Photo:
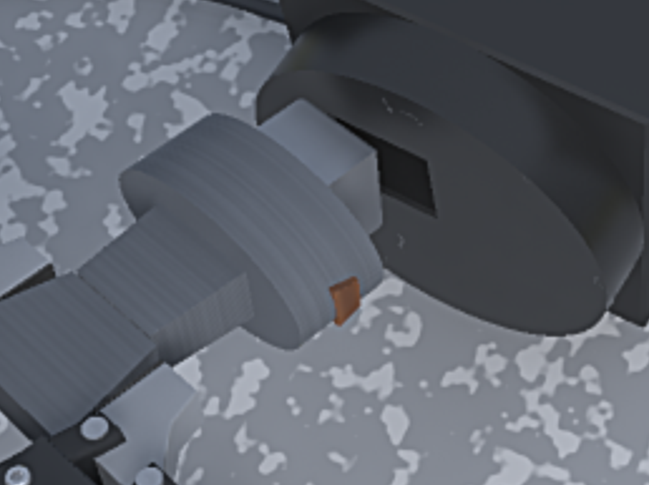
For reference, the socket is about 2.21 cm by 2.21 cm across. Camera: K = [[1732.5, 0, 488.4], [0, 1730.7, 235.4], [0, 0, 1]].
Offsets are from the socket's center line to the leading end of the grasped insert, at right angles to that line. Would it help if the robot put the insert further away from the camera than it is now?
Yes
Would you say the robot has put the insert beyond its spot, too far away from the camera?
No
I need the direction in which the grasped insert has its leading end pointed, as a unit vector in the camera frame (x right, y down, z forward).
[0.70, -0.55, 0.46]
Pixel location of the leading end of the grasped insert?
(344, 160)
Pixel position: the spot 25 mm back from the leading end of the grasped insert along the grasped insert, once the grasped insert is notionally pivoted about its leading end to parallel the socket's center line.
(275, 256)
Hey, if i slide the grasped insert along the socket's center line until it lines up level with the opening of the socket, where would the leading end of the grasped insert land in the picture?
(365, 130)
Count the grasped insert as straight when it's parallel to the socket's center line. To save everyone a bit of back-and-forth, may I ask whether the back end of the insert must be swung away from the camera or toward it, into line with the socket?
Away
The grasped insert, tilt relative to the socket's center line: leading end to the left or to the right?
Right
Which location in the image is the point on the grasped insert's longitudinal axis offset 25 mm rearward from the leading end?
(250, 228)
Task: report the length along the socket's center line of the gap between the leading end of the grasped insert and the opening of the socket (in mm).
8
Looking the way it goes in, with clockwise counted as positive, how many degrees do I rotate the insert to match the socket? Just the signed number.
+5
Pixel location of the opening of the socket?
(383, 167)
